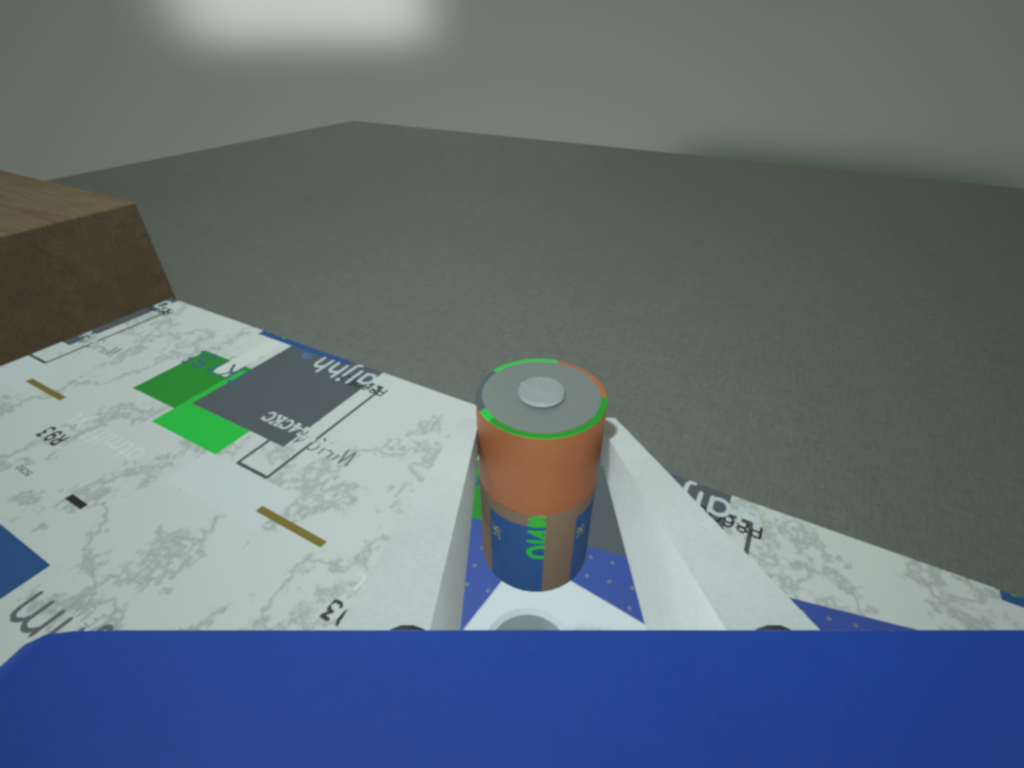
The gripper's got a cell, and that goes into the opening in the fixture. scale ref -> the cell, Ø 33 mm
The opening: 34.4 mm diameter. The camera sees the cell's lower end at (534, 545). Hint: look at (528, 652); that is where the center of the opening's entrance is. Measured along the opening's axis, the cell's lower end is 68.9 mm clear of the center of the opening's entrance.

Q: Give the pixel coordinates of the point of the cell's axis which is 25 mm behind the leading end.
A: (536, 492)
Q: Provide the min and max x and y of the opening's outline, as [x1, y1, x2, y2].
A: [485, 612, 571, 699]
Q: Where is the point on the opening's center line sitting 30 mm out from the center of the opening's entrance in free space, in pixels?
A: (530, 611)
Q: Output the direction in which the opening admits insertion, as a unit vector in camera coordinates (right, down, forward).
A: [0.00, 0.81, 0.58]
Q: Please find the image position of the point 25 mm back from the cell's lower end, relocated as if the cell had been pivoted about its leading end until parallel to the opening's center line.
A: (536, 492)
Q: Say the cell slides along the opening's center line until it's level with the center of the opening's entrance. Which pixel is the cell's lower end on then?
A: (529, 653)
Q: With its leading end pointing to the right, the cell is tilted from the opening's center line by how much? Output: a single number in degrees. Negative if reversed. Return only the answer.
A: 0
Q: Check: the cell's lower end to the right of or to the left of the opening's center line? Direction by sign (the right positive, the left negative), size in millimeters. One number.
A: 1
